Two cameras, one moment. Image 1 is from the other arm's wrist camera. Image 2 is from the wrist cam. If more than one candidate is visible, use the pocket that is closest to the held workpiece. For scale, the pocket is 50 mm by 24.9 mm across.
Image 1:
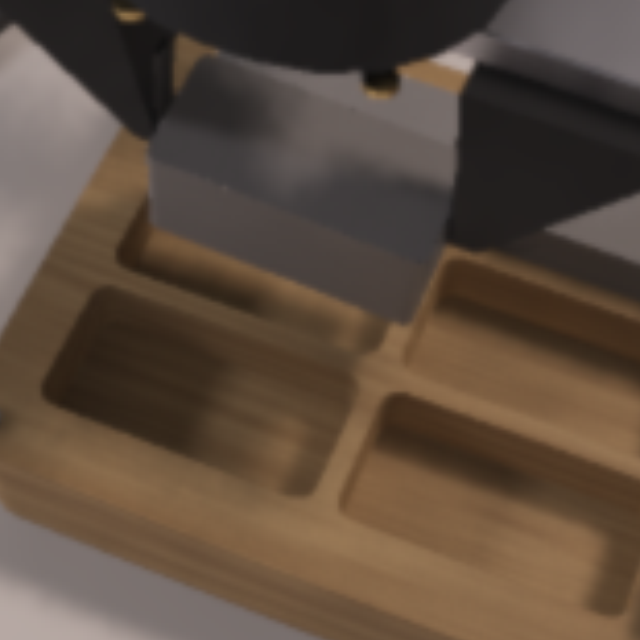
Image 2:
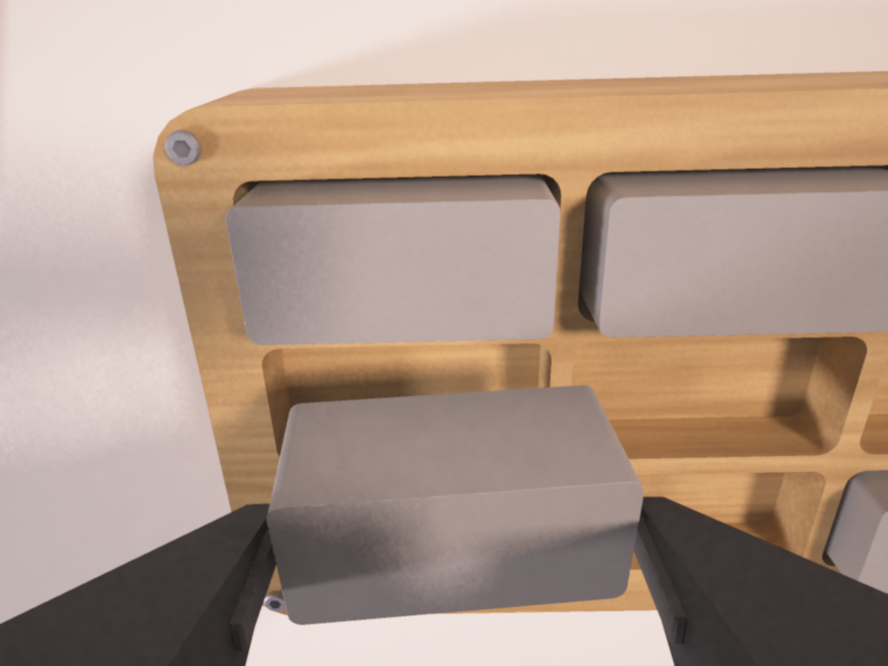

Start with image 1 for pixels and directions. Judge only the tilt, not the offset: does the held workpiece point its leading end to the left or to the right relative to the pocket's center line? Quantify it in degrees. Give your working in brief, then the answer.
Leading end at (302,223)
20 mm back along its center line: (309,160)
If it were straight, that would be at (301,152)
The difference has a component of 7.2 px to the right
At about 6.43 px/mm, that's 7.2 / 6.43 = 1.1 mm
Its rear end leans asin(1.1 / 20) = 3° that way, so its leading end points to the left
=> Left, 3°

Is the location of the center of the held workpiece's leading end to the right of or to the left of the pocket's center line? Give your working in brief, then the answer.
Leading end at (302,223), pocket at (267,253)
Gap along the axis ≈ 13.0 mm
Pushed straight in, it lands at (302,264)
Its miss has a component of 34.9 px to the right
Scale that way ≈ 5.75 px/mm
Offset = 34.9 / 5.75 = 6.1 mm
=> Right

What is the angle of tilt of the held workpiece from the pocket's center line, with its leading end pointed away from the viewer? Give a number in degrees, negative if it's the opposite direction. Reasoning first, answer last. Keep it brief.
If it were straight, the held workpiece would be seen about 33° from end-on
It's seen about 29° from end-on
Its rear end leans 33 - 29 = 4° toward the viewer, so its leading end points away from the viewer
=> 4

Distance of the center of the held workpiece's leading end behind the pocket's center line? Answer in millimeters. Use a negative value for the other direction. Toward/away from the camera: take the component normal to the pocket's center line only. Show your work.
Image 1: leading end at (302,223), pocket at (267,253)
Image 2: leading end at (445,449), pocket at (408,407)
Let g be the gap along the axis, d the offset away from image 1's camera, and s the offset to the right in image 1
s ≈ 6.1 mm
In image 1 it looks 4.8 mm out along the axis: 0.53 g + 0.85 d - 0.02 s = 4.8
In image 2 it looks 6.2 mm out along the axis: 0.55 g - 0.71 d - 0.44 s = 6.2
Solving: g = 13.1 mm, d = -2.4 mm
=> -2.4
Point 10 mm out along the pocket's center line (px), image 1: (266,221)
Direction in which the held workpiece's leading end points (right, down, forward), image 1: [-0.07, 0.37, 0.92]
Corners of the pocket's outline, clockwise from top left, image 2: (258,349), (552,342), (545,460), (279,465)
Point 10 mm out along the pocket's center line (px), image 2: (405,441)
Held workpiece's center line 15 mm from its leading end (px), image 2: (454,518)
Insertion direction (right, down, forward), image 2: [0.00, -0.45, 0.89]
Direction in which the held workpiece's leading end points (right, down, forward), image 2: [-0.08, -0.49, 0.87]
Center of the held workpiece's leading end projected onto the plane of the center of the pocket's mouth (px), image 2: (445,405)
